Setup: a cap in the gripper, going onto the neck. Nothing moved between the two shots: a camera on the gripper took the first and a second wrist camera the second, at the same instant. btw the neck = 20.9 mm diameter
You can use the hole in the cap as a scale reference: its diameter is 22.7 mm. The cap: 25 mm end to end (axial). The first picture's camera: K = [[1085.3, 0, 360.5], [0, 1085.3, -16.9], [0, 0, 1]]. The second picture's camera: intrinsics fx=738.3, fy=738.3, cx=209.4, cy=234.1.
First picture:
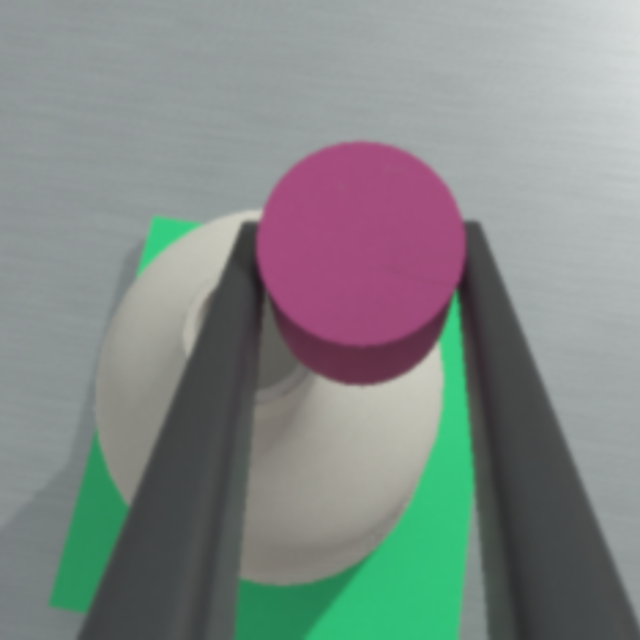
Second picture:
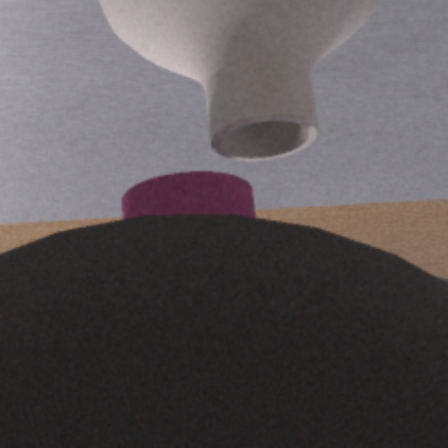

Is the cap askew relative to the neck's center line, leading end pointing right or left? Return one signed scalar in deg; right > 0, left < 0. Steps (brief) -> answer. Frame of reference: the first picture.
Leading end at x=361, y=293
20 mm back along its center line: x=361, y=251
If it were straight, that would be at x=361, y=251
The difference has a component of 0.0 px left
At about 7.92 px/mm, that's 0.0 / 7.92 = 0.0 mm
Its back end leans asin(0.0 / 20) = 0° that way
So: 0
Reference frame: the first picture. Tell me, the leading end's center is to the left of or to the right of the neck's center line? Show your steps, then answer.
Leading end at x=361, y=293, neck at x=252, y=330
Gap along the axis ≈ 8.4 mm
Pushed straight on, it lands at x=361, y=307
Its miss has a component of 108.4 px right
Scale that way ≈ 6.76 px/mm
Offset = 108.4 / 6.76 = 16.0 mm
So: Right
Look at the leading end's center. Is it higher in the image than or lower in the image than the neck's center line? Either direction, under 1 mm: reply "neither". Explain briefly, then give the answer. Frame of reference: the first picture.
Leading end at x=361, y=293, neck at x=252, y=330
Gap along the axis ≈ 8.4 mm
Pushed straight on, it lands at x=361, y=307
Its miss has a component of 22.1 px toward the top of the picture
Scale that way ≈ 6.88 px/mm
Offset = 22.1 / 6.88 = 3.2 mm
So: Higher
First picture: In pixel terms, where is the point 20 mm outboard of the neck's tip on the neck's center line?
x=238, y=294
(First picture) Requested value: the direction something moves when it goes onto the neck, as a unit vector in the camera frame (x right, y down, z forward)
[0.00, 0.51, 0.86]
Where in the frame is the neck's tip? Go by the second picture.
x=265, y=140
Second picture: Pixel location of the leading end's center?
x=187, y=195
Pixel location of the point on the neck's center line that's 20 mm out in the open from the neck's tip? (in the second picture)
x=277, y=239
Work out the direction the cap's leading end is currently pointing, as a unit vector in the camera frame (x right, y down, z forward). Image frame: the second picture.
[-0.10, -0.95, 0.29]
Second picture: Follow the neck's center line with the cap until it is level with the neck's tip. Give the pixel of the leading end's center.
x=183, y=155
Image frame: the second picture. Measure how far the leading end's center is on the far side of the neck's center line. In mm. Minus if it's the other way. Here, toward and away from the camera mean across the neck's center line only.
2.7
